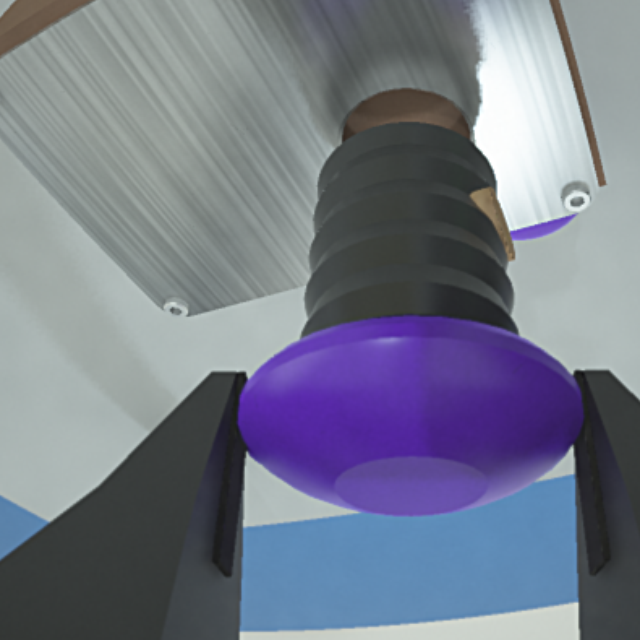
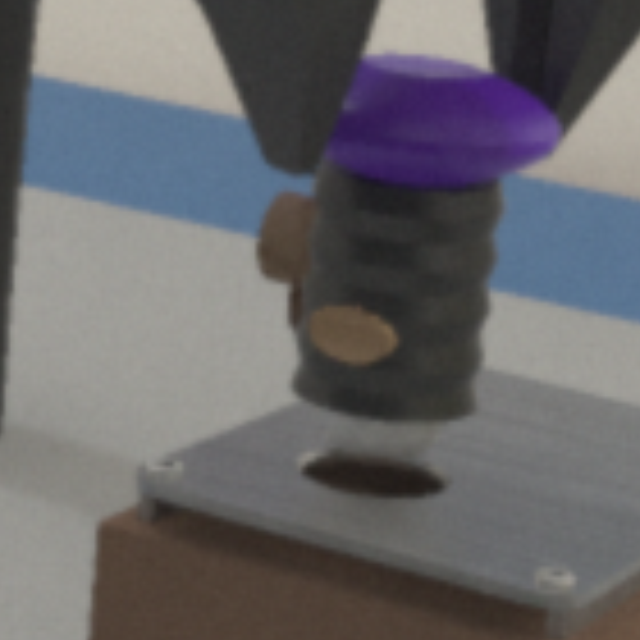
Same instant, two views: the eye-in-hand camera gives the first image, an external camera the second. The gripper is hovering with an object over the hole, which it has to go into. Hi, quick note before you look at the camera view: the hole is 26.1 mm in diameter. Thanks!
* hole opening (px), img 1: (406, 145)
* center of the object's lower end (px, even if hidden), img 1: (406, 164)
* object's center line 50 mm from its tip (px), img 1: (410, 388)
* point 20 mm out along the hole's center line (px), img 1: (407, 215)
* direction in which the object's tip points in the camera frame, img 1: [0.01, -0.75, 0.66]
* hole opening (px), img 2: (374, 472)
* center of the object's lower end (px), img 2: (378, 441)
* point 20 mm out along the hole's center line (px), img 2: (387, 364)
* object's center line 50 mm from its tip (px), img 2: (413, 160)
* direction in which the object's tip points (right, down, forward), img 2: [-0.10, 0.91, 0.40]
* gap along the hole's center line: 5.9 mm
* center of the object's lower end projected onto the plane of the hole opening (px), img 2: (374, 472)
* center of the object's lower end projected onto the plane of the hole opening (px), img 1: (406, 145)
